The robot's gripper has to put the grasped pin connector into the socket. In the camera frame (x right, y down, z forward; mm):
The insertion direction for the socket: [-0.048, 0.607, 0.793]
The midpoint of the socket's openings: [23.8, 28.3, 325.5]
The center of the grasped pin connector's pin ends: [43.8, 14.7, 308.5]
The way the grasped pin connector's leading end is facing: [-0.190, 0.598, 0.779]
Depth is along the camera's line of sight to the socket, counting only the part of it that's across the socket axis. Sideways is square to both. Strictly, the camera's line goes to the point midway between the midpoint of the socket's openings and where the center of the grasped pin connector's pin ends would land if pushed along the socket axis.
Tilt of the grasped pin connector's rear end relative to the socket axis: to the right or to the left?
right
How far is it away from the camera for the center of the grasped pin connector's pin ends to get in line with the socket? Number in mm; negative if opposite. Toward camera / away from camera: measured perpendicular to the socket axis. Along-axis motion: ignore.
-5.3
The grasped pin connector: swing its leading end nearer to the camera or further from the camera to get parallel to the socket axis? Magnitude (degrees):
further, 2 deg
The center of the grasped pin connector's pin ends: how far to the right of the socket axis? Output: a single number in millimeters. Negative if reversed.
18.2
